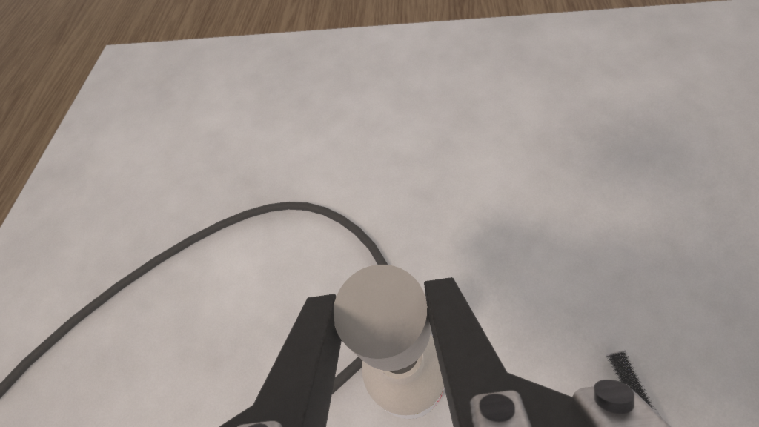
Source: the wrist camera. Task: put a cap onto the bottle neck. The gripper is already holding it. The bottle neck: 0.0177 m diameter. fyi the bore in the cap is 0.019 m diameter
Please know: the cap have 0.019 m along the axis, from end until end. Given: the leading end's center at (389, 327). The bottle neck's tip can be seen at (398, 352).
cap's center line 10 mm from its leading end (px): (384, 318)
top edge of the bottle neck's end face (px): (397, 327)
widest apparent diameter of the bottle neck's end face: 52 px
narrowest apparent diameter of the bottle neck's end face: 49 px
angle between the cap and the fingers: 44 deg
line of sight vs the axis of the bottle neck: 11 deg
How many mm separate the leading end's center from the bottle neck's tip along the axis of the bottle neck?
Hard to tell from nearly end-on: roughly 26 to 42 mm. A look from the side would settle it.
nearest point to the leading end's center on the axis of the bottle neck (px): (389, 327)
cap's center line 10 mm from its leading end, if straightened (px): (386, 318)
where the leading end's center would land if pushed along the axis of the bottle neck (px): (398, 352)
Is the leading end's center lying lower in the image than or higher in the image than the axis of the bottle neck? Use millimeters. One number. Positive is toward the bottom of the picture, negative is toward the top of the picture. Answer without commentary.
0.0
